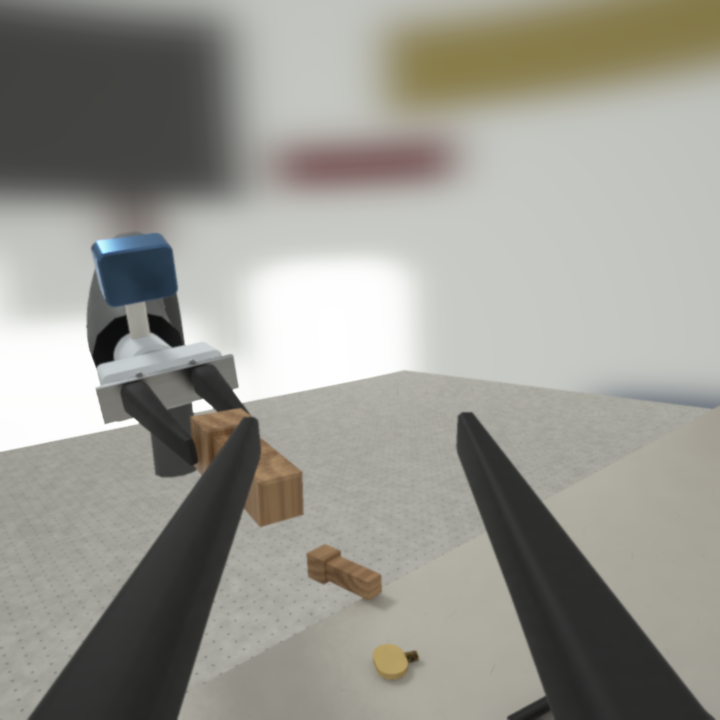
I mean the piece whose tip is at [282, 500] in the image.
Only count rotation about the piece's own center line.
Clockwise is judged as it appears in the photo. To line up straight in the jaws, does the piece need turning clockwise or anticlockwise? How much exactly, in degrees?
anticlockwise, 7°

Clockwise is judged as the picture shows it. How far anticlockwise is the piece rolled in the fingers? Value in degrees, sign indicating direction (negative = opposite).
-7

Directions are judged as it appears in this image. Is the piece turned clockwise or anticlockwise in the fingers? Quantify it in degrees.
clockwise, 7°
